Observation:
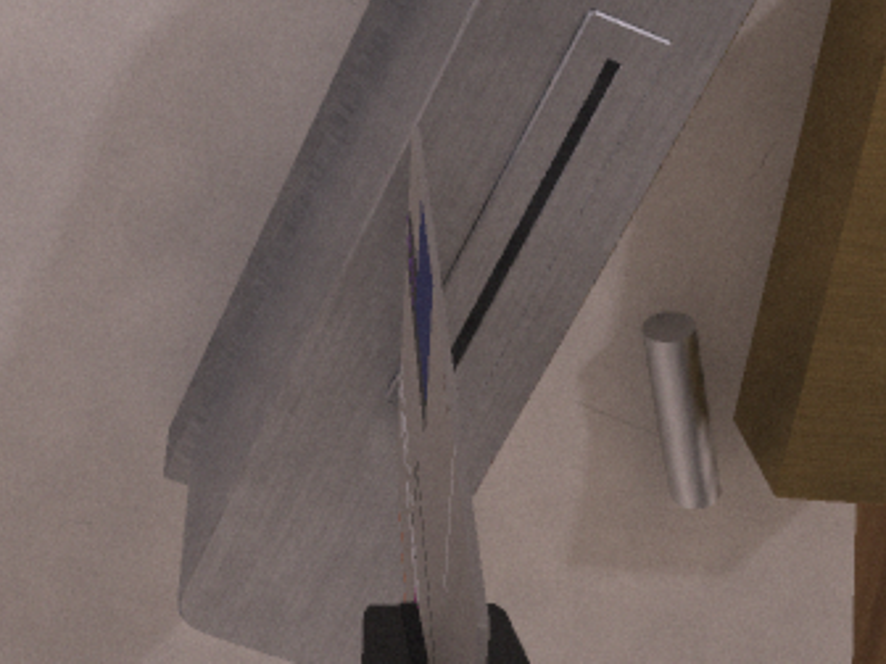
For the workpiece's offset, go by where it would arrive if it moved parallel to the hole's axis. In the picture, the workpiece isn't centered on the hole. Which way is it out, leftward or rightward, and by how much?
Leftward, 18.1 mm
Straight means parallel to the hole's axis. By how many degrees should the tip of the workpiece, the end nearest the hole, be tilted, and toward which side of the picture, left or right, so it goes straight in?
2.8° to the left
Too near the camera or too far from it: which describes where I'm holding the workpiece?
Too far from it.
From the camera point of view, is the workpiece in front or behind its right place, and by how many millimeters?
Behind, 4.7 mm
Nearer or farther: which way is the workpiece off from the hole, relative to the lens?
Farther
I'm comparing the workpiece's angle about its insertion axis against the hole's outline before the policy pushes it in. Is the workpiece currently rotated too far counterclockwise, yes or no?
Yes.
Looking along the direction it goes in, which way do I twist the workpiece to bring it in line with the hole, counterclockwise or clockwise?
Twist it 22.5° clockwise.
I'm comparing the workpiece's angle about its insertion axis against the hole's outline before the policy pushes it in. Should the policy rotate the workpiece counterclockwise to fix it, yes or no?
No.
